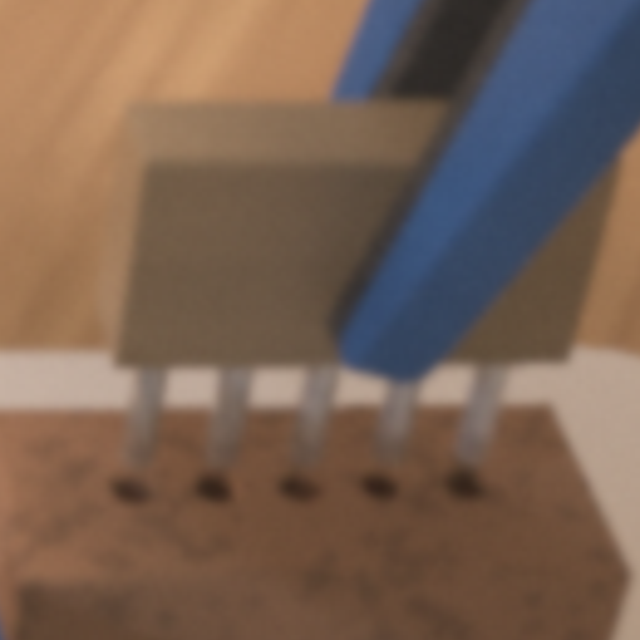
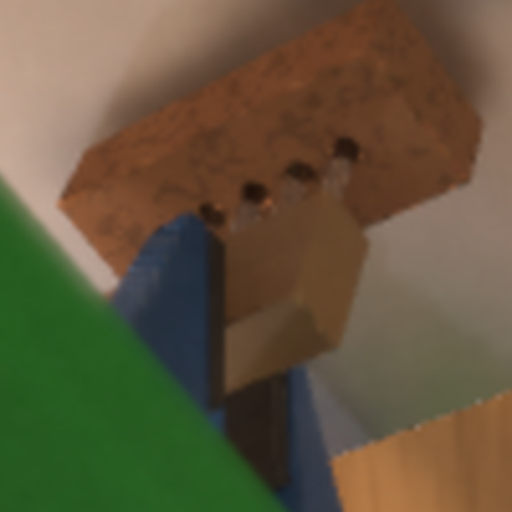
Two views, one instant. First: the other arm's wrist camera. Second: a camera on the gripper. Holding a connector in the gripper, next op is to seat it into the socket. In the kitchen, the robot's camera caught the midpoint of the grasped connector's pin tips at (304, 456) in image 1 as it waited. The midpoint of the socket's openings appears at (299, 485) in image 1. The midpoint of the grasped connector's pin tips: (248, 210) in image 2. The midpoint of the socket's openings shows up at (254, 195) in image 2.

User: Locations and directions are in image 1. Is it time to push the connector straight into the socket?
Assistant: Yes. It's lined up and straight, so guide it straight in.
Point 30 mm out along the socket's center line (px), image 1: (388, 59)
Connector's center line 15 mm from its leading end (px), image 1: (347, 251)
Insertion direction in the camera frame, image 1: [-0.05, 0.81, 0.58]
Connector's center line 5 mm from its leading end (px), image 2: (235, 243)
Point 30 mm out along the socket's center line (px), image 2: (169, 415)
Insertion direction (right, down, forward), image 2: [0.23, -0.56, 0.79]
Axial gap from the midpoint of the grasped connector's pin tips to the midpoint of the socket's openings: 2.3 mm
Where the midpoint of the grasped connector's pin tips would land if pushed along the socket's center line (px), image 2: (254, 196)
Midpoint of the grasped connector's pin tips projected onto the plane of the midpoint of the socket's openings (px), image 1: (298, 485)

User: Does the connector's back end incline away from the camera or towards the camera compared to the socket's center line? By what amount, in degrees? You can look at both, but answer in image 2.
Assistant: 0°

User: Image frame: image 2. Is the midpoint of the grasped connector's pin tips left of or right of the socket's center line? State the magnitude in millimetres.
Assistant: 0.0 mm
